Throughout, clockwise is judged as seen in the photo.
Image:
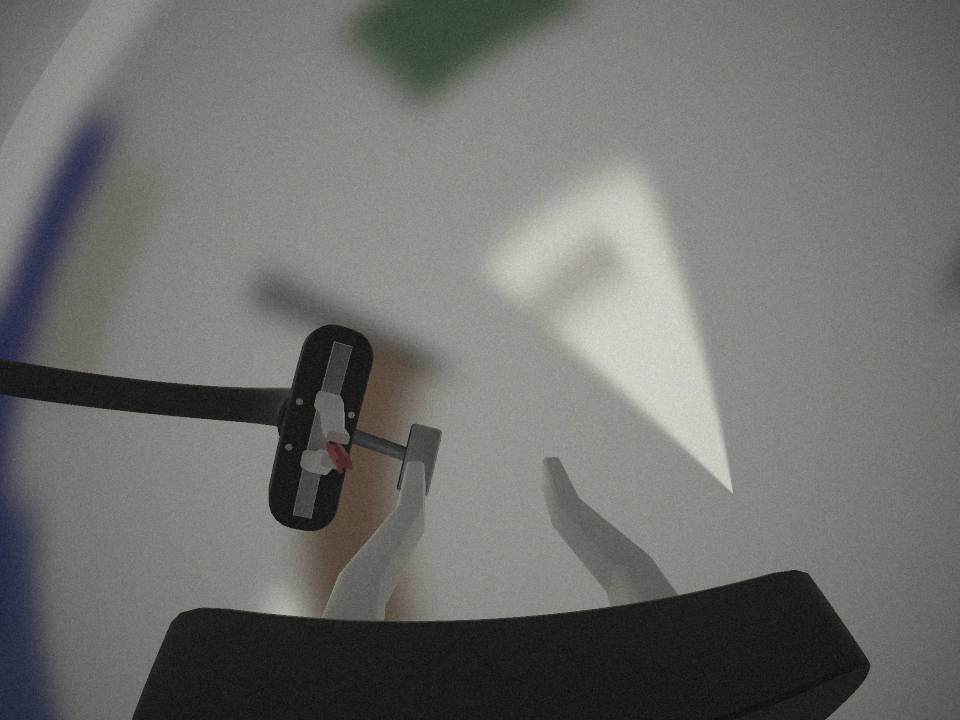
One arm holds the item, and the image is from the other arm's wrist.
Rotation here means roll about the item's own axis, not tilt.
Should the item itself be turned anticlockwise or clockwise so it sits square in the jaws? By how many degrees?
29° clockwise
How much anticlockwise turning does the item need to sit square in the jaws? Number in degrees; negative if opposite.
-29
